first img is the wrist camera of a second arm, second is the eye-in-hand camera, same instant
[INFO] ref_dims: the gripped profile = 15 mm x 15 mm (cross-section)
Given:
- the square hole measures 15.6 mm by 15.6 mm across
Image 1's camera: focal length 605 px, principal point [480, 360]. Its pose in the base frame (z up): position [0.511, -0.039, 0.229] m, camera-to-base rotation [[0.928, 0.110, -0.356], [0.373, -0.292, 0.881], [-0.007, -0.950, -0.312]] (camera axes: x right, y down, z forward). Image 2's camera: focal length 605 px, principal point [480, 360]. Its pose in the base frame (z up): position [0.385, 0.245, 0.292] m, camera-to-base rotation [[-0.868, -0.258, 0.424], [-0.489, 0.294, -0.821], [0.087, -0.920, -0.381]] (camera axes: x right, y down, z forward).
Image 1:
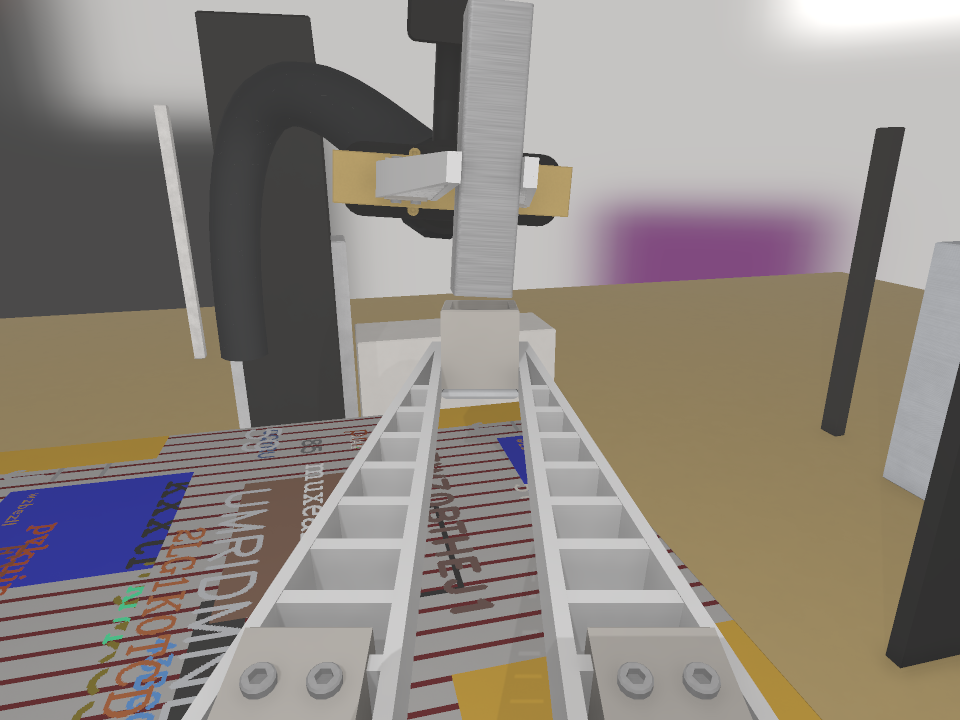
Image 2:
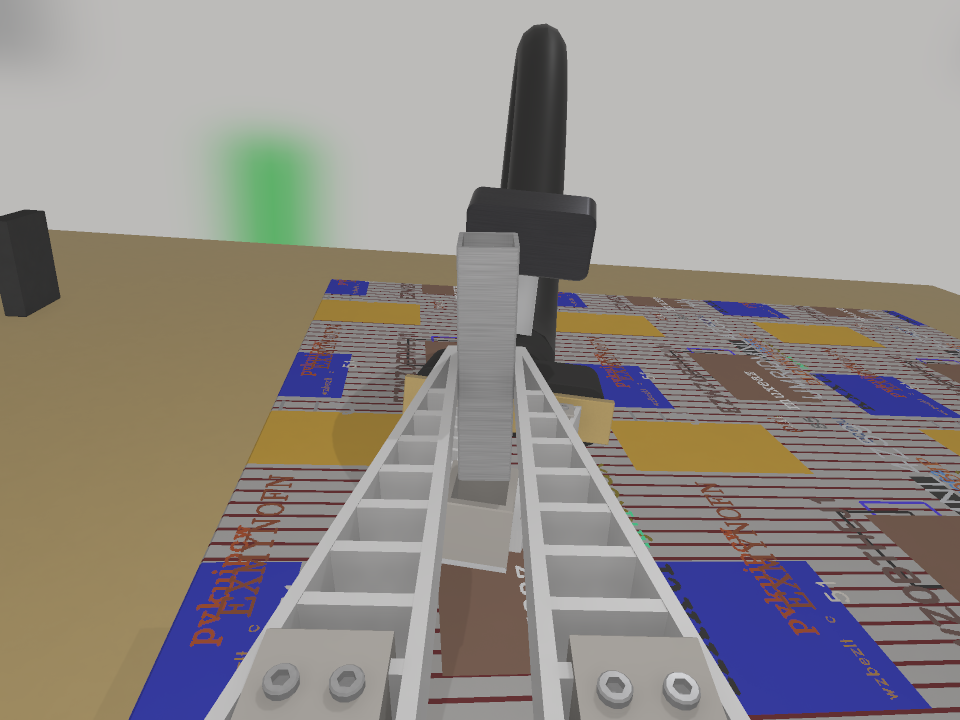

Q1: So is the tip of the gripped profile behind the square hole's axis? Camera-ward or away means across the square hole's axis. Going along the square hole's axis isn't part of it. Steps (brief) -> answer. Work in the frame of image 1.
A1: Image 1: tip at [480, 292], square hole at [479, 304]
Image 2: tip at [484, 465], square hole at [481, 484]
Let g be the gap along the axis, d the offset away from image 1's camera, and s the offset to the right in image 1
s ≈ 0.0 mm
In image 1 it looks 3.1 mm out along the axis: 0.99 g + 0.14 d = 3.1
In image 2 it looks 5.6 mm out along the axis: 0.78 g - 0.62 d + 0.05 s = 5.6
Solving: g = 3.7 mm, d = -4.3 mm
=> No
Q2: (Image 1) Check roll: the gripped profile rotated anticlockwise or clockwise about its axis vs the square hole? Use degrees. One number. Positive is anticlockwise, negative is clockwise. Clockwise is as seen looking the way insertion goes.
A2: 7
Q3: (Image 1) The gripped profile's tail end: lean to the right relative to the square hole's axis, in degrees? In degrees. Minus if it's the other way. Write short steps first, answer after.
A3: Tip at [480, 292]
50 mm back along its center line: [492, 89]
If it were straight, that would be at [480, 89]
The difference has a component of 12.4 px to the right
At about 4.08 px/mm, that's 12.4 / 4.08 = 3.0 mm
Its tail end leans asin(3.0 / 50) = 3° that way, so its tip points to the left
=> 3
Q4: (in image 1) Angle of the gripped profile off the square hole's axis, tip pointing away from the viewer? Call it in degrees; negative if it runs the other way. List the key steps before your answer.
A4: If it were straight, the gripped profile would be seen about 83° from end-on
It's seen about 82° from end-on
Its tail end leans 83 - 82 = 1° toward the viewer, so its tip points away from the viewer
=> 1
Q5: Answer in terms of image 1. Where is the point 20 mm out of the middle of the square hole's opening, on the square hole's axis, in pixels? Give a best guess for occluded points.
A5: [479, 229]
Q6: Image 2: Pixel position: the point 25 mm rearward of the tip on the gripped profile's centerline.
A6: [485, 390]
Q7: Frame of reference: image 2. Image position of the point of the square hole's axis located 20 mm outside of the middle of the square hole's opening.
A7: [486, 427]
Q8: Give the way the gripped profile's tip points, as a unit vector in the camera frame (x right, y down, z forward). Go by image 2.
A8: [-0.01, 0.90, 0.44]
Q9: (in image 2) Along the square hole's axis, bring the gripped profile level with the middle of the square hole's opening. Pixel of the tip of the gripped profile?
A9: [483, 475]
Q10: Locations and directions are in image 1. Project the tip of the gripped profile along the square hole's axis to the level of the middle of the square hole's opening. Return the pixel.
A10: [480, 307]
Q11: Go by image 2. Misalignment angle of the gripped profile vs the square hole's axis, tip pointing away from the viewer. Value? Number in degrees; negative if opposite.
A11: -1
